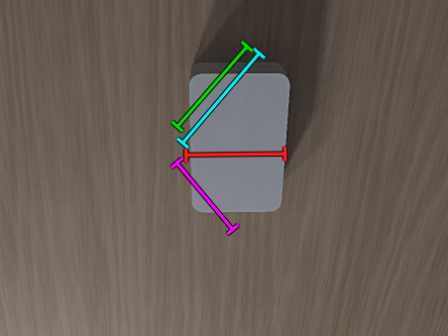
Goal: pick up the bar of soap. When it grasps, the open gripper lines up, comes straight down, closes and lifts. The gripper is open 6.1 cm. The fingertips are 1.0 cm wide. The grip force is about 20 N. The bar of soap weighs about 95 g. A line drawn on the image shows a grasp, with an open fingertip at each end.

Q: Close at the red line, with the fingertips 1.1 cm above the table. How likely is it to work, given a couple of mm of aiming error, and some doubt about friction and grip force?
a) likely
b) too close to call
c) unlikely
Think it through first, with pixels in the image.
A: Open fingertips: (186, 154) and (285, 153)
Way in: clear.
The fingers overlap it by 1.4 cm from their tips.
Width at the pads: 5.5 cm
Once gripped, the pads press on it head-on.
Weight: about 95 g
Center of mass: (236, 139), 1.0 cm horizontally from the middle of where it's gripped
The pads can hold that.
Answer: a
